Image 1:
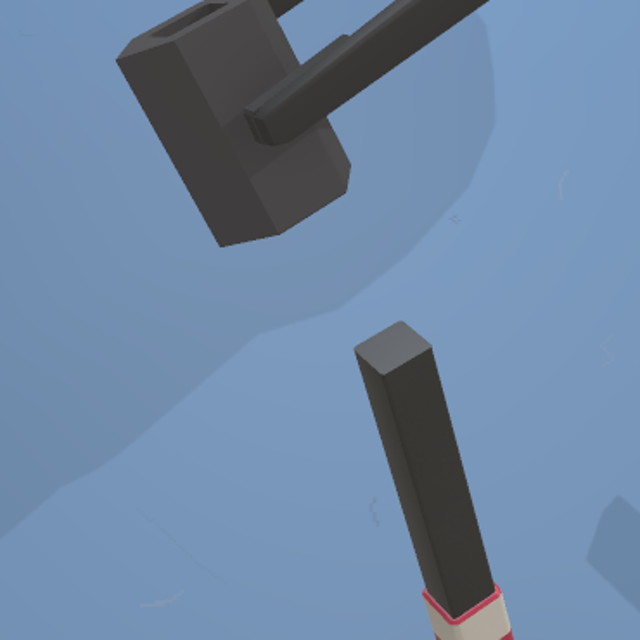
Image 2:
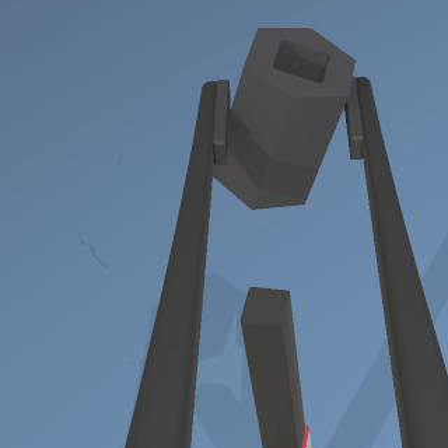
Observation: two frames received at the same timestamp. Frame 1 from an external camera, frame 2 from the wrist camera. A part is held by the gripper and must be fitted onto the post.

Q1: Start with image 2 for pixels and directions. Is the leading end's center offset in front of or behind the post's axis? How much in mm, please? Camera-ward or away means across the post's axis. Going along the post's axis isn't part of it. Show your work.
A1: Image 2: leading end at [263, 171], post at [265, 306]
Image 1: leading end at [287, 206], post at [392, 347]
Let g be the gap along the axis, d the offset away from image 2's camera, and s the offset to the right in image 2
s ≈ 3.3 mm
In image 2 it looks 26.4 mm out along the axis: 0.59 g + 0.81 d - 0.01 s = 26.4
In image 1 it looks 23.5 mm out along the axis: 0.78 g - 0.41 d + 0.47 s = 23.5
Solving: g = 32.8 mm, d = 8.8 mm
So: 8.8 mm behind

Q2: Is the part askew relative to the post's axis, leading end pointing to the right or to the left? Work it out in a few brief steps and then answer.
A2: Leading end at [263, 171]
20 mm back along its center line: [288, 100]
If it were straight, that would be at [253, 98]
The difference has a component of 34.0 px to the right
At about 5.19 px/mm, that's 34.0 / 5.19 = 6.6 mm
Its rear end leans asin(6.6 / 20) = 19° that way, so its leading end points to the left
So: Left

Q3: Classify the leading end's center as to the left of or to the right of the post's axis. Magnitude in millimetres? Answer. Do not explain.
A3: 3.3 mm right
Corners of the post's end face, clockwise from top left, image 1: [351, 348], [401, 319], [433, 346], [382, 375]
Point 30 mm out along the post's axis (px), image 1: [348, 193]
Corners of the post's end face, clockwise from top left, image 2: [249, 286], [290, 290], [282, 327], [239, 322]
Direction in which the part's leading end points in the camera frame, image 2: [-0.29, 0.78, 0.56]
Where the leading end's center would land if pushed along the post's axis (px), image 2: [275, 271]
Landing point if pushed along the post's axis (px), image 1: [340, 375]

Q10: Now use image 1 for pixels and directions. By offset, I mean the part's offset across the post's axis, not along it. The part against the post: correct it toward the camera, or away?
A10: away

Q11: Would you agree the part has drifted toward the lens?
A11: Yes

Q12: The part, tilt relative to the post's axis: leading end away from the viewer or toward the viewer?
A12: Toward

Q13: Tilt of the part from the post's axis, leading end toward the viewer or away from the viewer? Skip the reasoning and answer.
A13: Toward
